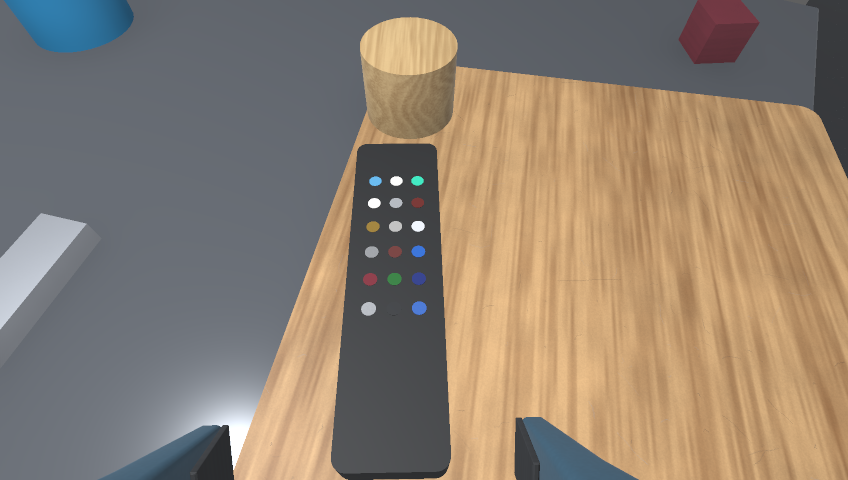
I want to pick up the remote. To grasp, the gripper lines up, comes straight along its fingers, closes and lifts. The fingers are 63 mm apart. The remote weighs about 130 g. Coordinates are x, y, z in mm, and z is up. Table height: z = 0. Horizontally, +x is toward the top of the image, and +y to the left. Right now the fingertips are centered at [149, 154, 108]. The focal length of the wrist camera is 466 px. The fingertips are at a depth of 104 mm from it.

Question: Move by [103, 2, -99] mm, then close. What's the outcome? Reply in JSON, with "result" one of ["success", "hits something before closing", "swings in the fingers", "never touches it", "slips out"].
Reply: {"result": "success"}
